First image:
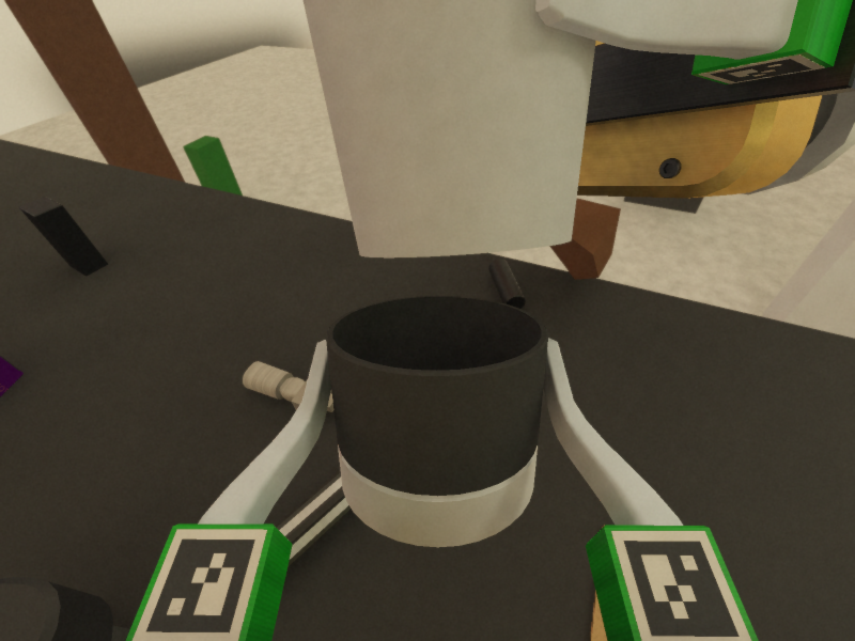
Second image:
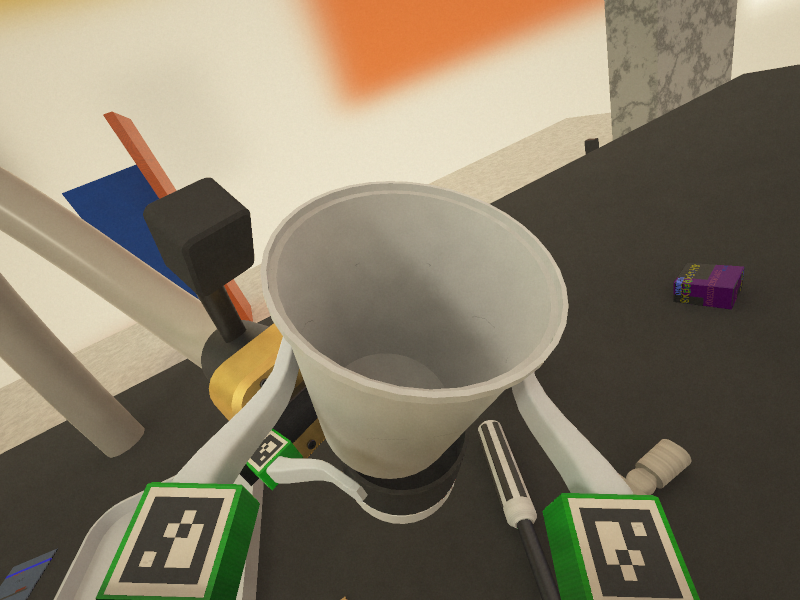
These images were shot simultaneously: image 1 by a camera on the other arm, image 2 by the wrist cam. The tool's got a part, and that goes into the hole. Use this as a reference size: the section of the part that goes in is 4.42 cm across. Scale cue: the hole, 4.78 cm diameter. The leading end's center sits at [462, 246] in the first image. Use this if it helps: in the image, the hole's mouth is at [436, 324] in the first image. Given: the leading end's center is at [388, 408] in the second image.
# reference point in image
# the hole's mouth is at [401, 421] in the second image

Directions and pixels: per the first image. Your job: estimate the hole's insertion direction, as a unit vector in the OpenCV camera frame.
[0.01, 0.94, 0.35]
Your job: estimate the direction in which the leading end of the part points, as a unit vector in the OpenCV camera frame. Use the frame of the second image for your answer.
[-0.12, 0.66, 0.74]
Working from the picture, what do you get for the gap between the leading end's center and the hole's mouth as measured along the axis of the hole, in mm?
18.5
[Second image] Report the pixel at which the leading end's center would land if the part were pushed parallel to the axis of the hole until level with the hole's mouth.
[389, 431]
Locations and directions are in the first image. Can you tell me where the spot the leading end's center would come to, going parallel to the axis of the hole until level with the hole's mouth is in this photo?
[461, 326]
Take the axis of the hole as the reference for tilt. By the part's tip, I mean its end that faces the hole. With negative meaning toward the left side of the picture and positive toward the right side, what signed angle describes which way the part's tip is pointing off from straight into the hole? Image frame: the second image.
-6°
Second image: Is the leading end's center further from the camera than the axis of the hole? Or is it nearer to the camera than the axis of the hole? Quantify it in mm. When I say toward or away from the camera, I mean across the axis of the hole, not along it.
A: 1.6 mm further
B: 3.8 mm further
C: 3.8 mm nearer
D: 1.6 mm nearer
C
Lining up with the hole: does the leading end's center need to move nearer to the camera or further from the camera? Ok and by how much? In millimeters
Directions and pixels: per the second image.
3.8 mm further
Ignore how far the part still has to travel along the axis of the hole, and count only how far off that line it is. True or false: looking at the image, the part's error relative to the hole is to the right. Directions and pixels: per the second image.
False
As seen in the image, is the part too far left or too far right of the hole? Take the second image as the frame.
Too far left
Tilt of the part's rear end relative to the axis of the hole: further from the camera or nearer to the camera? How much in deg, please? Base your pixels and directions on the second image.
1 degree nearer
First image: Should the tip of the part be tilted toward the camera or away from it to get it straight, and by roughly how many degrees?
Away from the camera, 5°
